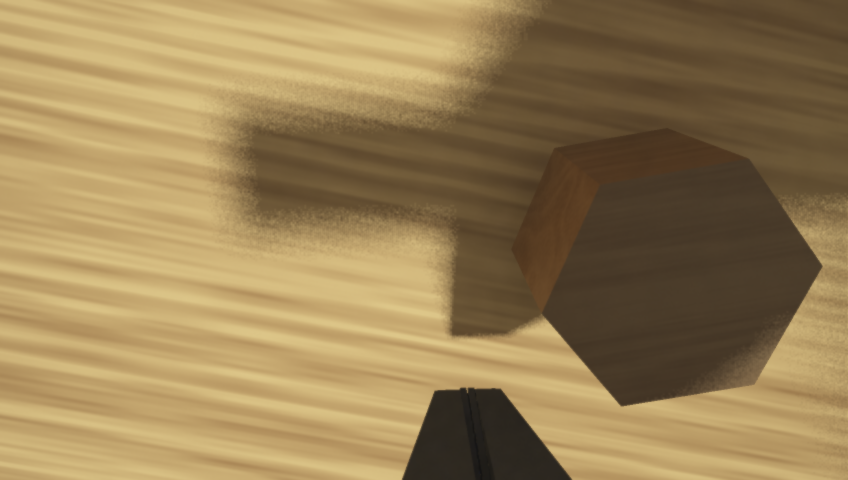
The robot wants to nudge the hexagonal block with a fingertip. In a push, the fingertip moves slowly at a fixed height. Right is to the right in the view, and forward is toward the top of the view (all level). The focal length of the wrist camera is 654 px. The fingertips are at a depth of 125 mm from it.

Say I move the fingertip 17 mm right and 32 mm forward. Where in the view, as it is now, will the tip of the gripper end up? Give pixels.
(566, 235)

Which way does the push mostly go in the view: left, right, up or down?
up

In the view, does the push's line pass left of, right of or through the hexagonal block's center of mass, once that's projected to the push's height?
Left of it

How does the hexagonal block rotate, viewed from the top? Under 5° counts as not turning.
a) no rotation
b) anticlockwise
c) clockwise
c

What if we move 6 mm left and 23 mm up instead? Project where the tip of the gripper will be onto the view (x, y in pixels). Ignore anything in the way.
(438, 475)

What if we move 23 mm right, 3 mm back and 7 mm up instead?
(594, 432)
